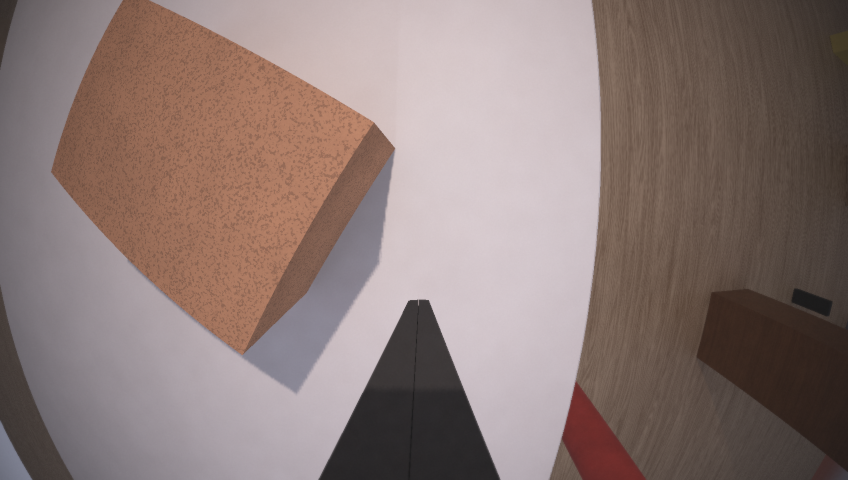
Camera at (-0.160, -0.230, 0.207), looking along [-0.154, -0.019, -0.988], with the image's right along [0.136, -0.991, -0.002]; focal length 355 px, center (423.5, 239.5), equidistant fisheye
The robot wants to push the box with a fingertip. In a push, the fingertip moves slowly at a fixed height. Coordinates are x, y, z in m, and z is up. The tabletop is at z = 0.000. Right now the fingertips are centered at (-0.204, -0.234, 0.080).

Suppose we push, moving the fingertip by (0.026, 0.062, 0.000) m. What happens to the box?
It slides along with almost no turn.
